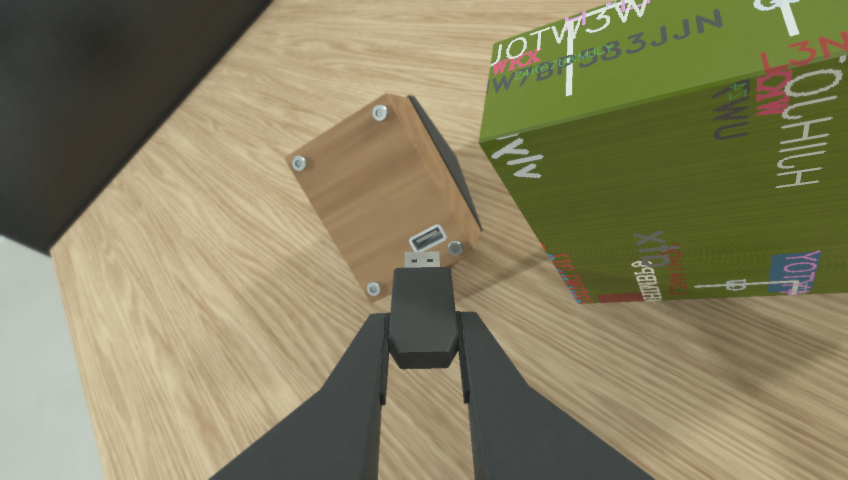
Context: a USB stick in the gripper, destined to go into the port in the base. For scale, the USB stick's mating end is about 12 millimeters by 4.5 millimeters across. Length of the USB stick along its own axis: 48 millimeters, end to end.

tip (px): (422, 256)
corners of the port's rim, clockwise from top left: (411, 240), (437, 226), (444, 237), (417, 251)
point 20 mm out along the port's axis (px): (418, 252)
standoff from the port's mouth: 27.1 mm
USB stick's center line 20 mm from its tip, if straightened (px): (410, 275)
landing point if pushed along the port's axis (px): (434, 237)

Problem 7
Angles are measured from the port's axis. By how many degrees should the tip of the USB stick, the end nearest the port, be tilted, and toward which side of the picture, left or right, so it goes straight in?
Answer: 11° to the right

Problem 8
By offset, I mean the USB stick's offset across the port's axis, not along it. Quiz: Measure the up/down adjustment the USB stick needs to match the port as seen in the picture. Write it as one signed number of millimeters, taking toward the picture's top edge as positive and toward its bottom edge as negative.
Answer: -0.6 mm

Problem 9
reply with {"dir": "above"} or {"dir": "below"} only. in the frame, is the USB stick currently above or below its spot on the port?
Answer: {"dir": "above"}

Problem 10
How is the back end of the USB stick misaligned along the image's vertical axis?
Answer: Tilted down

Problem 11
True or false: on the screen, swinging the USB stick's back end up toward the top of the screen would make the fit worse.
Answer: False

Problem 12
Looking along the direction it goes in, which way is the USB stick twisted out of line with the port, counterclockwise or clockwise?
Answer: It's twisted 30° clockwise out of line.

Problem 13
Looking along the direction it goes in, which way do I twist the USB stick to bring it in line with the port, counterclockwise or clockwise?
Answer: Twist it 30° counterclockwise.

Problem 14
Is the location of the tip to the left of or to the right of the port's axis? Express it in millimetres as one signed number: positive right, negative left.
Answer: 2.7
